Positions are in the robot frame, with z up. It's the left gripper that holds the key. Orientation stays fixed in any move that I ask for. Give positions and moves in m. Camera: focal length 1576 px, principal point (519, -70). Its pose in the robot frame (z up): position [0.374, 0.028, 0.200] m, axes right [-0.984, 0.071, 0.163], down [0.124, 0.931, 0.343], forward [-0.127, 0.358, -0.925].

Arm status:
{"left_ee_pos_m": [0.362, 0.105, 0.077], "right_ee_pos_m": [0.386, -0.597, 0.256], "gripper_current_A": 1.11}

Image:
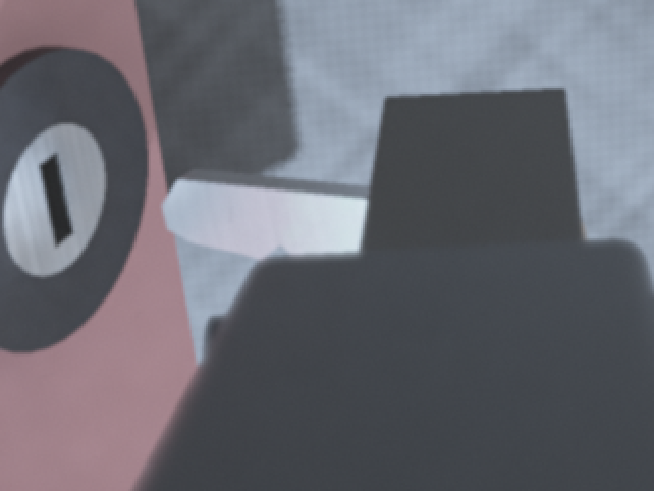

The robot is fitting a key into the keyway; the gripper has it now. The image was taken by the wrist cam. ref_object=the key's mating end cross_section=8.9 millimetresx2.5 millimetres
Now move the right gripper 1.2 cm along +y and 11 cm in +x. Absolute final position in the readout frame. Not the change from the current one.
[0.496, -0.585, 0.256]

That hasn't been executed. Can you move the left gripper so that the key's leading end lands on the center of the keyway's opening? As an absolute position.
[0.373, 0.100, 0.079]
